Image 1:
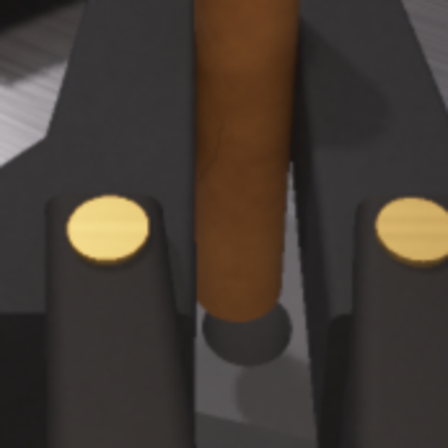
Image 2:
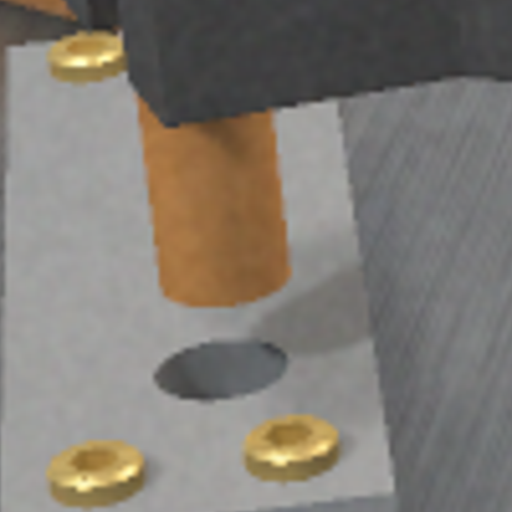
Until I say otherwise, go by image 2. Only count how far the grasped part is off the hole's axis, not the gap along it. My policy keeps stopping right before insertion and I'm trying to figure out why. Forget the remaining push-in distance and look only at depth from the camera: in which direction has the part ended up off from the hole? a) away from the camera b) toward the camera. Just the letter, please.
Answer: b

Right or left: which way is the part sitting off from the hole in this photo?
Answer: right

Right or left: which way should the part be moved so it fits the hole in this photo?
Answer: left
